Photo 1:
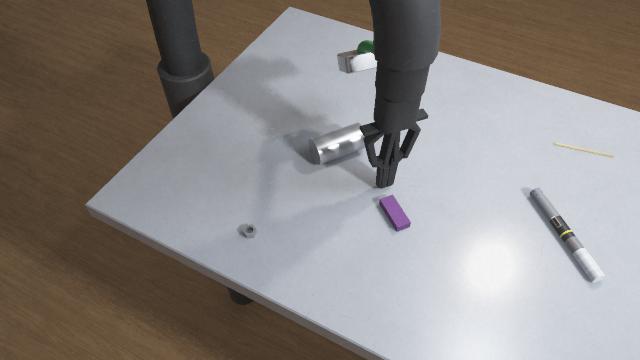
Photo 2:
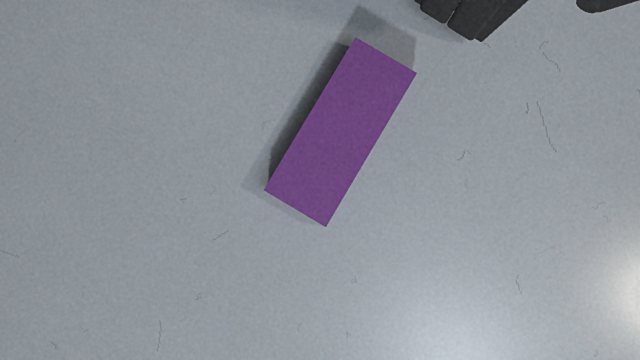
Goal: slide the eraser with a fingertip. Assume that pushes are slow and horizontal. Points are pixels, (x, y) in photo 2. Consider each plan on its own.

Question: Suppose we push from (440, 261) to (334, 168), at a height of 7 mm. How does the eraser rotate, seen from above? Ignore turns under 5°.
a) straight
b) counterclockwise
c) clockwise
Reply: c

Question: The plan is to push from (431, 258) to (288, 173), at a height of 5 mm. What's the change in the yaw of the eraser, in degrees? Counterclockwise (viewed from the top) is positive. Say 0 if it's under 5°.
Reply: -49

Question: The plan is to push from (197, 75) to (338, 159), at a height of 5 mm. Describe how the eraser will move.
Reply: It slides, and turns counterclockwise by about 40° (seen from above).

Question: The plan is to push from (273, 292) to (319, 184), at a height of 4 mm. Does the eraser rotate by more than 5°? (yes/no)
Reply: no

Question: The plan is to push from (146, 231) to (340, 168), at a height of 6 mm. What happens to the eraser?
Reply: It slides, and turns counterclockwise by about 25° (seen from above).

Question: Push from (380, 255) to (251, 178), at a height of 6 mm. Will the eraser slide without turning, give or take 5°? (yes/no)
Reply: no

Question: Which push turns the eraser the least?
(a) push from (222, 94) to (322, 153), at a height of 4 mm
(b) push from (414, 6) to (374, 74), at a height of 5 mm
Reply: (b)
